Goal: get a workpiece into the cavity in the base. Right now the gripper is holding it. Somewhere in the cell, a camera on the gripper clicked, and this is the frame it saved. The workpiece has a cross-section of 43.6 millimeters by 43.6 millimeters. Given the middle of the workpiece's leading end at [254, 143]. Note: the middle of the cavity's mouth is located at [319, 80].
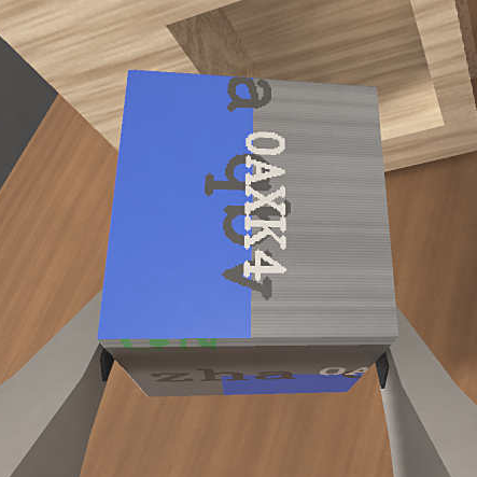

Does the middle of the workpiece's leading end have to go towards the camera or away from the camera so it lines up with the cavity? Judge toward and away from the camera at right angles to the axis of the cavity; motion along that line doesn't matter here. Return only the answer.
Towards

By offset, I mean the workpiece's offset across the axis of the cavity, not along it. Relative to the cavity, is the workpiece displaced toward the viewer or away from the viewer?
Away from the viewer

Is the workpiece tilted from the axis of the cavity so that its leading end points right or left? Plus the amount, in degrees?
2° left

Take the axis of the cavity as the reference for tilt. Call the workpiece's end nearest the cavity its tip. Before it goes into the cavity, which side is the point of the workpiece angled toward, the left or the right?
It's angled toward the left.

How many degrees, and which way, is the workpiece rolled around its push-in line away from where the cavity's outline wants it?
28° clockwise.

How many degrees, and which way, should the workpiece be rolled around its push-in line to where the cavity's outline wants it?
28° counterclockwise.

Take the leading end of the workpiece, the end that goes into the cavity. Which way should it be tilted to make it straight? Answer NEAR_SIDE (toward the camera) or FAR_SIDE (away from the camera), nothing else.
FAR_SIDE
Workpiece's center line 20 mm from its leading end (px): [253, 228]
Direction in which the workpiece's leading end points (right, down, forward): [-0.05, -0.92, 0.38]
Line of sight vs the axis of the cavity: 42°
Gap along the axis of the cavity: 17.7 mm
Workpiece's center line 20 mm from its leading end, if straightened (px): [248, 221]
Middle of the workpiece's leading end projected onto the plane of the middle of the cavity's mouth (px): [258, 84]
